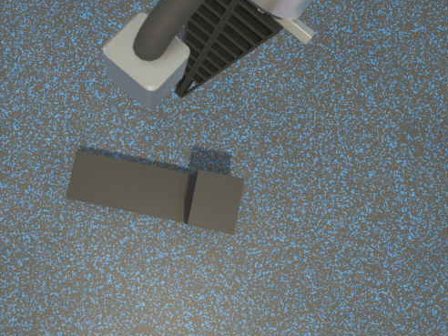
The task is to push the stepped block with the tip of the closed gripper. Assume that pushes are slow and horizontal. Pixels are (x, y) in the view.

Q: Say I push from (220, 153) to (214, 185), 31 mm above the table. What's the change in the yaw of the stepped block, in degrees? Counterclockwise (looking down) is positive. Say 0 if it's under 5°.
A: -8
